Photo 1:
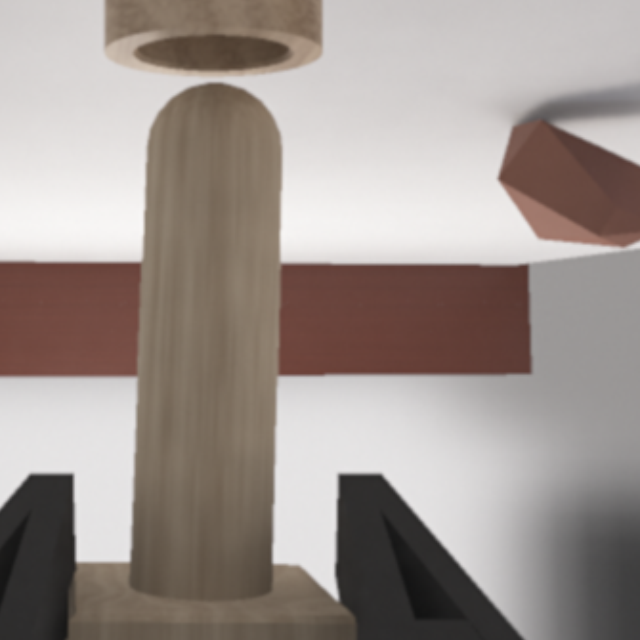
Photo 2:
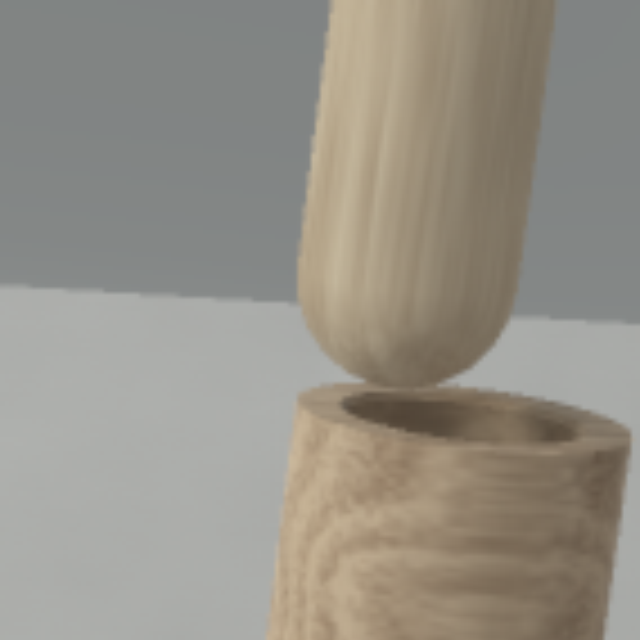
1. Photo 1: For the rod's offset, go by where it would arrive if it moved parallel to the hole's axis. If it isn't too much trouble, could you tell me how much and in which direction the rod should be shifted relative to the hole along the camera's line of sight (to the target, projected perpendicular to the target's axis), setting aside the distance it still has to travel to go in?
5 mm toward the camera
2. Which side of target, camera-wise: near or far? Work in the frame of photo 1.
Far.
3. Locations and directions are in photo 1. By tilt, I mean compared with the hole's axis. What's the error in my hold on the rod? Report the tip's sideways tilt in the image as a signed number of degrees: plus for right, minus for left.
2°
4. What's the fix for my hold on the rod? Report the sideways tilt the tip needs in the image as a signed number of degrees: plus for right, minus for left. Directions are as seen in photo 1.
-2°
